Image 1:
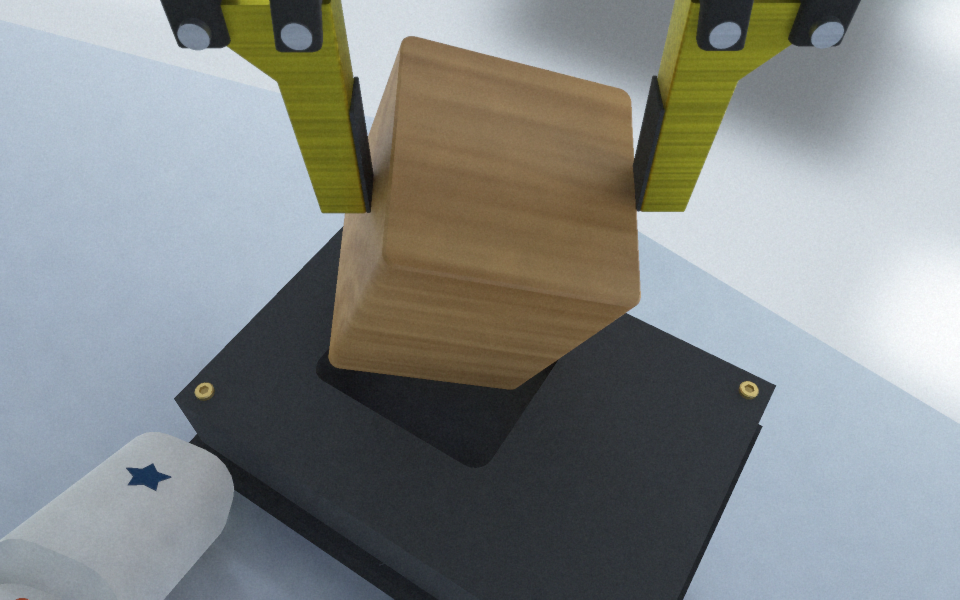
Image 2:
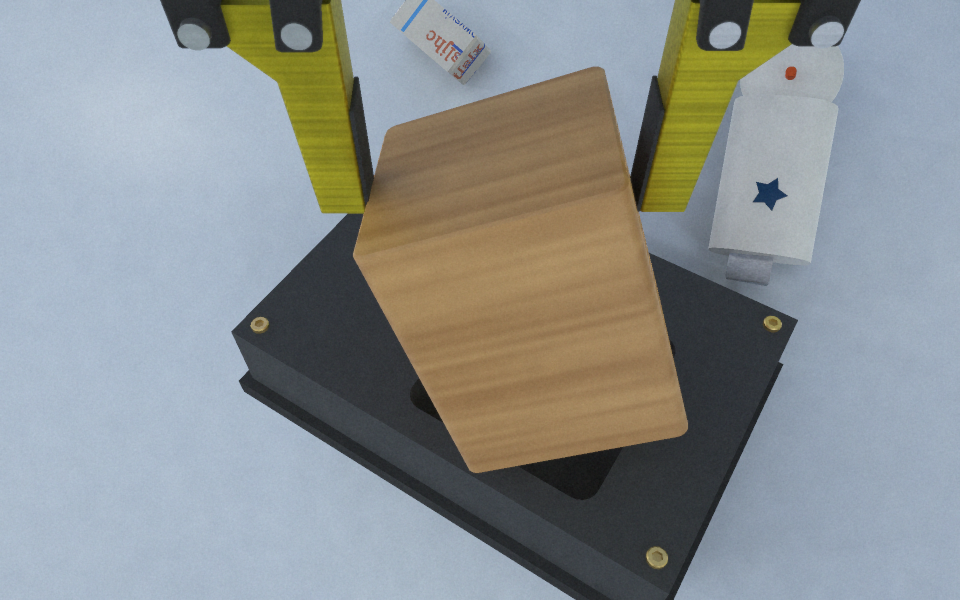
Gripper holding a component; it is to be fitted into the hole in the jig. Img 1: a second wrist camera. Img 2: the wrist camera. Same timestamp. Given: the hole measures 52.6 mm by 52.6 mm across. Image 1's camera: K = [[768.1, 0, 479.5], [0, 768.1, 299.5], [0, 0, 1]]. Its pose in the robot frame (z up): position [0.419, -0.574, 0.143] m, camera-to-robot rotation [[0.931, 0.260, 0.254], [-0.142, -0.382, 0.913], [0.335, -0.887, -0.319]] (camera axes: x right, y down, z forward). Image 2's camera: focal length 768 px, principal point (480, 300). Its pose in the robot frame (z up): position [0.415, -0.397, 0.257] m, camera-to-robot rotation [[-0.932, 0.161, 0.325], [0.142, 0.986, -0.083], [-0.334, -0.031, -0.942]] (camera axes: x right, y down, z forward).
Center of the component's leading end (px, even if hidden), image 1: (432, 288)
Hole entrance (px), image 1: (450, 345)
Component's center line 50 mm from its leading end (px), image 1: (498, 197)
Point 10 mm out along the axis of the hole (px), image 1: (448, 323)
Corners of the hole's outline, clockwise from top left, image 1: (424, 240), (585, 319), (481, 475), (308, 371)
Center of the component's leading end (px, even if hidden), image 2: (569, 375)
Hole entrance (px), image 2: (545, 371)
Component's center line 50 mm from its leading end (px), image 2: (506, 204)
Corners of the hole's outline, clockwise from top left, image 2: (510, 261), (681, 344), (588, 507), (402, 399)
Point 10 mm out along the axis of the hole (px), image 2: (548, 350)
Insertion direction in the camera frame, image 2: [0.00, 0.59, 0.81]
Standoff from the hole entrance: 13.0 mm
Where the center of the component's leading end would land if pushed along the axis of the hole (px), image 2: (564, 401)
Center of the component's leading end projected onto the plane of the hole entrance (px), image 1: (434, 317)
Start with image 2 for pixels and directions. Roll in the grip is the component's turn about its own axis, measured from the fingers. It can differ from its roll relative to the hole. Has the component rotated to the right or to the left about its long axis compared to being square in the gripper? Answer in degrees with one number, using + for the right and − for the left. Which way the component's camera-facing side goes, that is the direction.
-2
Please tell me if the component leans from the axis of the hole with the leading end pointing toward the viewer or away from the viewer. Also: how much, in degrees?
Toward, 11°
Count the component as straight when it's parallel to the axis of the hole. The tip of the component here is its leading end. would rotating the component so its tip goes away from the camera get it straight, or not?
yes
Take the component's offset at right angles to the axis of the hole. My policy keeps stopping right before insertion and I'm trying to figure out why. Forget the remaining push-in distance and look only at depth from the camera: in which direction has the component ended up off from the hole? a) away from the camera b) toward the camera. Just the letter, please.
b
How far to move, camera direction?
7.8 mm away from the camera.
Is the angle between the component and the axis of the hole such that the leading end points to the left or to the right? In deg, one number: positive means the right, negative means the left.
21
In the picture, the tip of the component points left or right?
right
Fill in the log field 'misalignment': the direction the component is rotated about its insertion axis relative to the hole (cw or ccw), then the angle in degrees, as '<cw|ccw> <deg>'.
ccw 33
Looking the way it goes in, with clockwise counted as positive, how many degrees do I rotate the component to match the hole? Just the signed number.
+33
